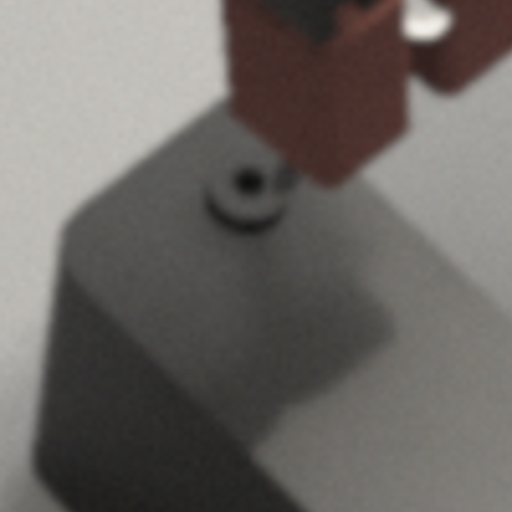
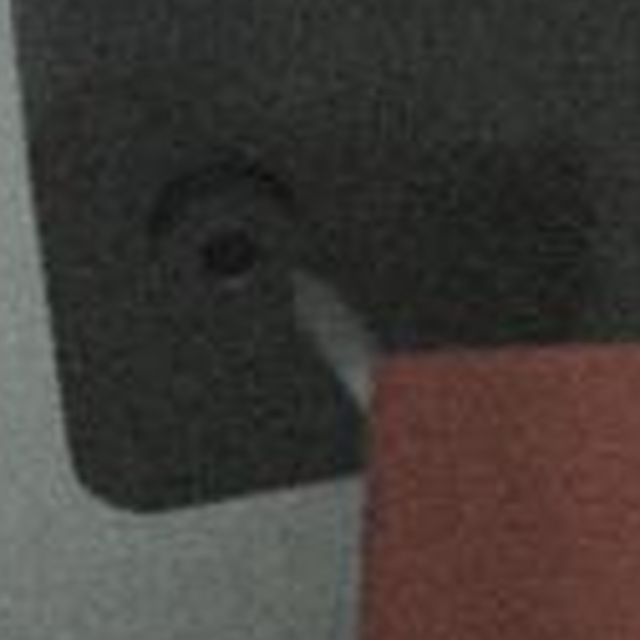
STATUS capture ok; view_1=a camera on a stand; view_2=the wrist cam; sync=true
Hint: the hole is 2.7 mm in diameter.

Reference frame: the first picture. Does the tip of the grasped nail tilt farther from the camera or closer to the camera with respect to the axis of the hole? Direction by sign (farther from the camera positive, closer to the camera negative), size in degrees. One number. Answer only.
3.8
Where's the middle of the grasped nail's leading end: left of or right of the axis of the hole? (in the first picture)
right
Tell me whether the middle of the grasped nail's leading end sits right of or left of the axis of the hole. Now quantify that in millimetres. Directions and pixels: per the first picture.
2.3 mm right
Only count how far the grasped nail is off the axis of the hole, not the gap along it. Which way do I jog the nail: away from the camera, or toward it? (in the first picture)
away
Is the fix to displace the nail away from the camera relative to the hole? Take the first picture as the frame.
Yes
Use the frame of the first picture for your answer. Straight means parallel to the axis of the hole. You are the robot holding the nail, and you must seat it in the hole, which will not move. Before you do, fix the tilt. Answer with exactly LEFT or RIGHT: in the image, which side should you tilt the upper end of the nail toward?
LEFT
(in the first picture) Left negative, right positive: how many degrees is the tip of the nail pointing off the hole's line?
-12.2°
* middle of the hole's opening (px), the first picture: (249, 181)
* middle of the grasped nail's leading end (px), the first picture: (272, 194)
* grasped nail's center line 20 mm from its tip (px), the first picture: (341, 106)
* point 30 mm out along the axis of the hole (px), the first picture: (283, 7)
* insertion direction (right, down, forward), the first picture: [-0.03, 0.56, 0.83]
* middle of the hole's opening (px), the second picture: (230, 259)
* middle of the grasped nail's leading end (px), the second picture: (294, 271)
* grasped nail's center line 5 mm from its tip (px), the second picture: (330, 322)
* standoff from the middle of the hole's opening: 1.7 mm
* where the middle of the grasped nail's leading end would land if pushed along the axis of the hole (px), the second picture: (288, 251)
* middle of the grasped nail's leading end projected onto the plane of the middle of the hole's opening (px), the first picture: (270, 203)
